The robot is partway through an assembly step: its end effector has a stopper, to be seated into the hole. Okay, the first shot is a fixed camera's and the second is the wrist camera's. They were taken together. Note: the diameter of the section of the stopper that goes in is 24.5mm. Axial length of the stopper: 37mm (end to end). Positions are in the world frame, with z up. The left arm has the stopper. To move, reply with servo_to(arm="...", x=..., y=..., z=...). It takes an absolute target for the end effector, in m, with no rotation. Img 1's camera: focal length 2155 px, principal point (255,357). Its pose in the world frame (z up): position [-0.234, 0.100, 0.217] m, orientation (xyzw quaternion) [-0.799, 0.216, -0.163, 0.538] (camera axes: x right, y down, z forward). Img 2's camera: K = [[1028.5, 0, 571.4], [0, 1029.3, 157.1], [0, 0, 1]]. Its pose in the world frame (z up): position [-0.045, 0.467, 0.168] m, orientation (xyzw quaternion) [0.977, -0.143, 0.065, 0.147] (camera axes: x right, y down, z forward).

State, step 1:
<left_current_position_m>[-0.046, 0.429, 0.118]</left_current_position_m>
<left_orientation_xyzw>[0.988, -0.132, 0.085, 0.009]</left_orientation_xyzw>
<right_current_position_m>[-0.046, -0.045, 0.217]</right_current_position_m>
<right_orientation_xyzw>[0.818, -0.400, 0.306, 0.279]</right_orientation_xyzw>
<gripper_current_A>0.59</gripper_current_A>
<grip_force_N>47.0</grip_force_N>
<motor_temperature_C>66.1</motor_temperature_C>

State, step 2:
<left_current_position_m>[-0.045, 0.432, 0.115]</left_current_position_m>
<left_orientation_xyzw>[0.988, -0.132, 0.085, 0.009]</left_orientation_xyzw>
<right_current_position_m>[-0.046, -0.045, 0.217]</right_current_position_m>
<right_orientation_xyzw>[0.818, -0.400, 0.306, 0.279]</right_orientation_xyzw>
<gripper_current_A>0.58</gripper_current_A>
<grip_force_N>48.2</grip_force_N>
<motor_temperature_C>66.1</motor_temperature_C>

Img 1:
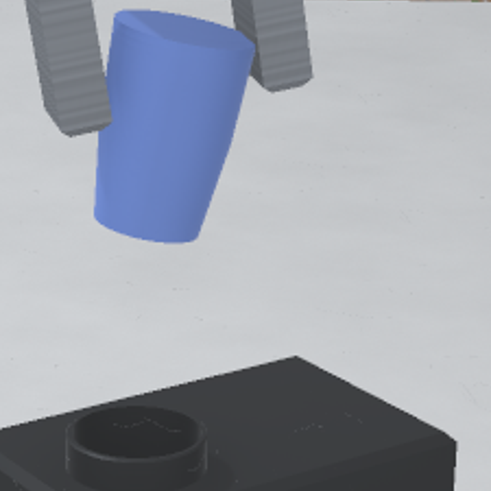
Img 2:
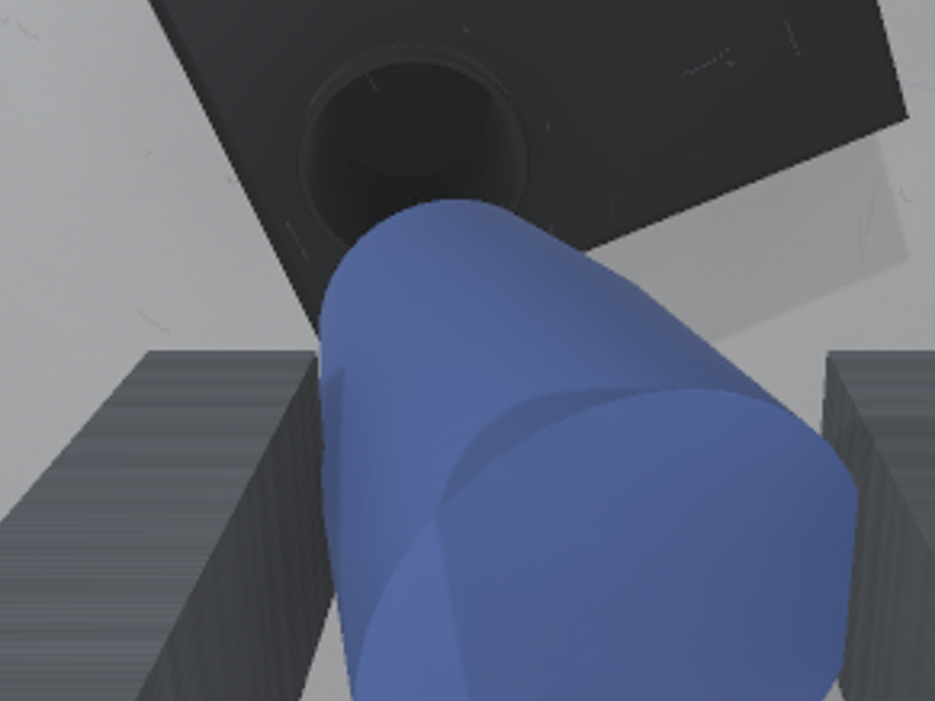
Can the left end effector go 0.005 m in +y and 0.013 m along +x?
servo_to(arm="left", x=-0.032, y=0.437, z=0.115)
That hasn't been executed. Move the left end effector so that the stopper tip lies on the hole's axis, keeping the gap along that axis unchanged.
servo_to(arm="left", x=-0.046, y=0.433, z=0.115)
